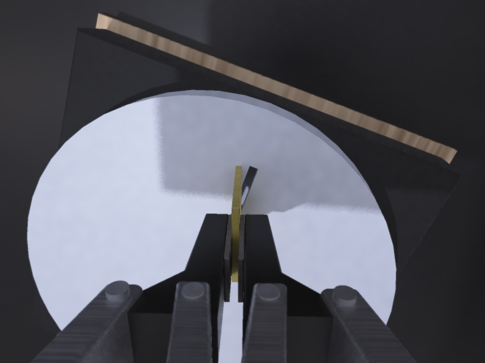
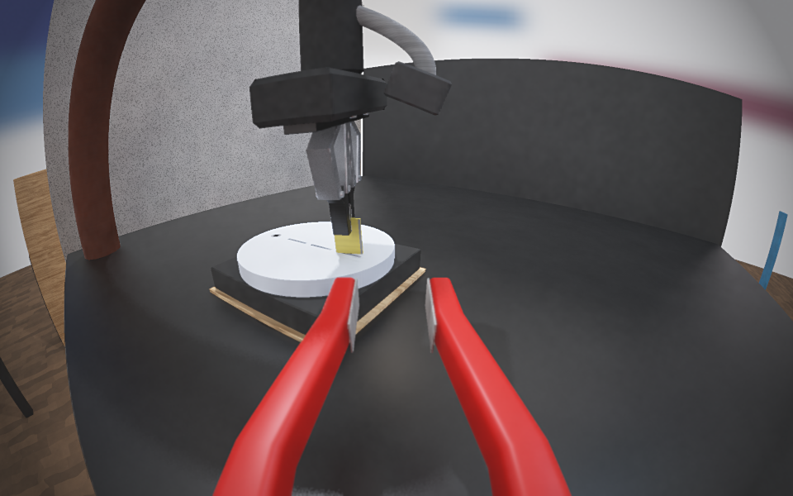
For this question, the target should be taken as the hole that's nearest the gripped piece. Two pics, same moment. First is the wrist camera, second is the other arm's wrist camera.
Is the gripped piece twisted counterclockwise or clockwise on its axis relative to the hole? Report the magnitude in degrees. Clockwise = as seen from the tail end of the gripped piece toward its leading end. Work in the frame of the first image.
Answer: 19° counterclockwise

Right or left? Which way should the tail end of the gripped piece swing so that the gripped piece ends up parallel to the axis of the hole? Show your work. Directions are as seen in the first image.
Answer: Leading end at (238, 197)
30 mm back along its center line: (235, 243)
If it were straight, that would be at (223, 239)
The difference has a component of 12.6 px right
At about 3.58 px/mm, that's 12.6 / 3.58 = 3.5 mm
Its tail end leans asin(3.5 / 30) = 7° that way, so its leading end points left
=> left

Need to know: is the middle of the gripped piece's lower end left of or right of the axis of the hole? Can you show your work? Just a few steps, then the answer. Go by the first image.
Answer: Leading end at (238, 197), hole at (241, 198)
Gap along the axis ≈ 0.6 mm
Pushed straight in, it lands at (238, 196)
Its miss has a component of 3.4 px left
Scale that way ≈ 2.81 px/mm
Offset = 3.4 / 2.81 = 1.2 mm
=> left
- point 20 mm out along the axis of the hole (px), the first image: (233, 224)
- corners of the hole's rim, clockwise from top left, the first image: (249, 165), (258, 169), (234, 228), (226, 225)
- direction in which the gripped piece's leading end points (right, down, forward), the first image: [0.02, -0.39, 0.92]
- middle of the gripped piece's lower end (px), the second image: (349, 253)
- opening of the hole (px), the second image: (348, 254)
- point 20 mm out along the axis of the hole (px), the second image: (347, 231)
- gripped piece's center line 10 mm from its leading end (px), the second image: (348, 242)
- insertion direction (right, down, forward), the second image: [-0.02, 0.93, 0.36]
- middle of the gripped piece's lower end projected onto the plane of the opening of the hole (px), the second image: (349, 253)
